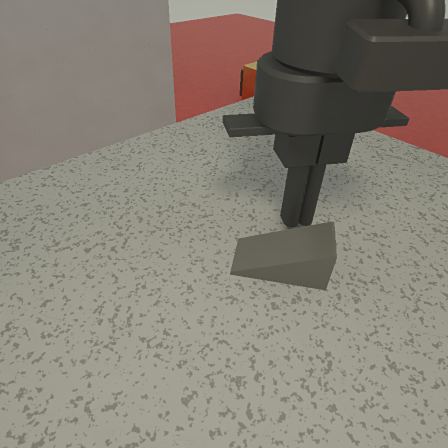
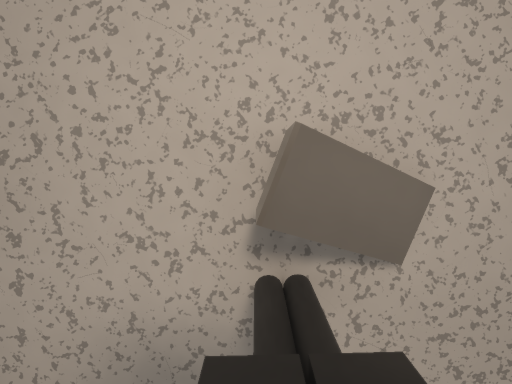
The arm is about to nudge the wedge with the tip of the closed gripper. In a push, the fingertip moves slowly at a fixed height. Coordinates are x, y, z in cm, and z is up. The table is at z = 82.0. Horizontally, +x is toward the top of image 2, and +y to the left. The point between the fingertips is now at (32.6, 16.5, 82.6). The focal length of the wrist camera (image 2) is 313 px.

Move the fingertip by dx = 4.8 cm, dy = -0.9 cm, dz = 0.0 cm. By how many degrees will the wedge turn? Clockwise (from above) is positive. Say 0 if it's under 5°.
19

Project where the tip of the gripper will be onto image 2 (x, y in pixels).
(305, 185)

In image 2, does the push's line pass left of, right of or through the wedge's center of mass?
Left of it

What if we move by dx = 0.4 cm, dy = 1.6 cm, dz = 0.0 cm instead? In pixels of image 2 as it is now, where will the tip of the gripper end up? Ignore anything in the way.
(245, 287)
